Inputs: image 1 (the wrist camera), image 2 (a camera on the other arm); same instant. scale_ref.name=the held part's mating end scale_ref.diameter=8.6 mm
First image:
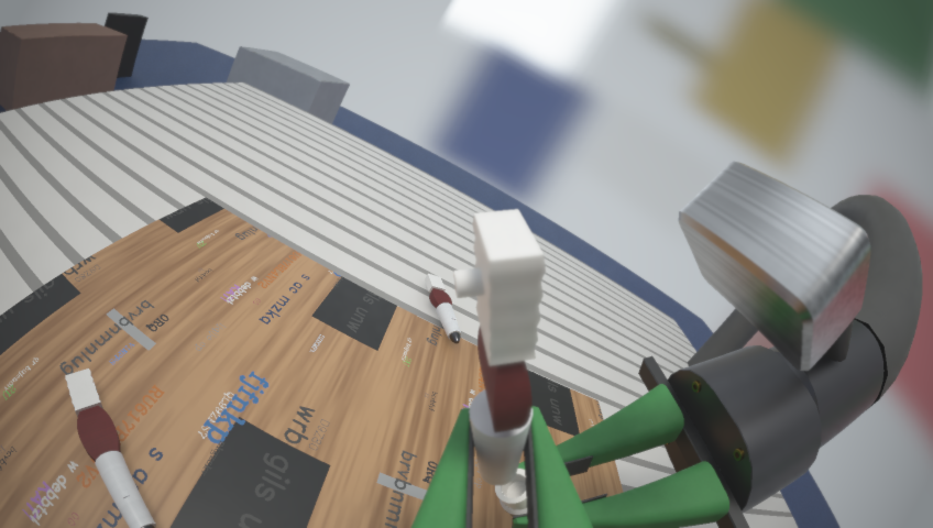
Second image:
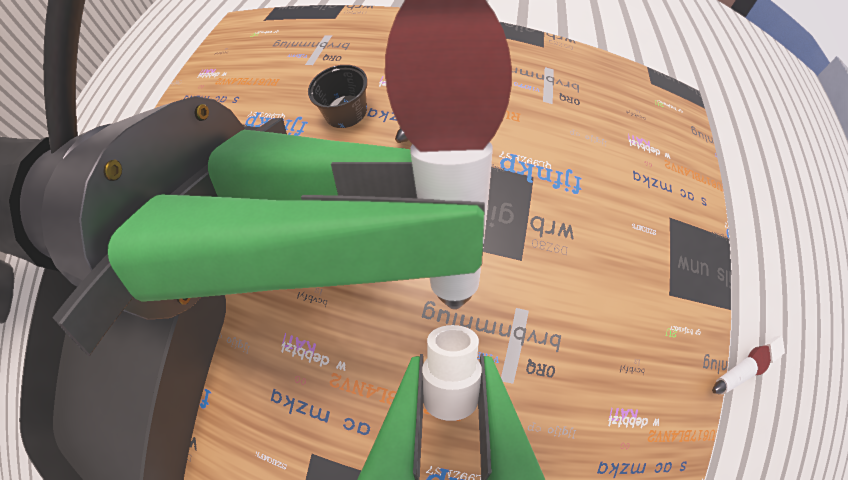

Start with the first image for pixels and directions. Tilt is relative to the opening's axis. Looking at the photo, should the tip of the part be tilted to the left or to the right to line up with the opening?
To the right.
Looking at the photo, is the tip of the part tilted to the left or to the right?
To the left.
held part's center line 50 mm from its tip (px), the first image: (502, 385)
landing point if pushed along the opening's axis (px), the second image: (454, 333)
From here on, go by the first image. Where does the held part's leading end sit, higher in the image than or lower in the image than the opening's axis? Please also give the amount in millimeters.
0 mm
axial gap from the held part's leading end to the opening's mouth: 9 mm
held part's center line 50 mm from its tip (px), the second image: (449, 91)
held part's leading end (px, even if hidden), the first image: (497, 478)
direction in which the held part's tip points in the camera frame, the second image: [0.07, 0.78, 0.62]
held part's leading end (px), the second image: (454, 303)
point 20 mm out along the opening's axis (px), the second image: (454, 268)
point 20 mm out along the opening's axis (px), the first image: (496, 463)
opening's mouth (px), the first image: (513, 485)
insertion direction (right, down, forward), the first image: [0.35, 0.77, 0.54]
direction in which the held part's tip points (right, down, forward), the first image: [0.05, 0.82, 0.57]
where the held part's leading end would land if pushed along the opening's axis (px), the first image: (505, 487)
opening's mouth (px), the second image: (453, 339)
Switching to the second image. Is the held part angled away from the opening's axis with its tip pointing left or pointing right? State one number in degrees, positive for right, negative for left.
1
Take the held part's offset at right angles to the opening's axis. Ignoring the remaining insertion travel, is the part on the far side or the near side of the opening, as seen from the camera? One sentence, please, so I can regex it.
It is on the far side.
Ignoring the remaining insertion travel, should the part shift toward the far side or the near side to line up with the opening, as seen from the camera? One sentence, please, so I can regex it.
It should shift toward the near side.
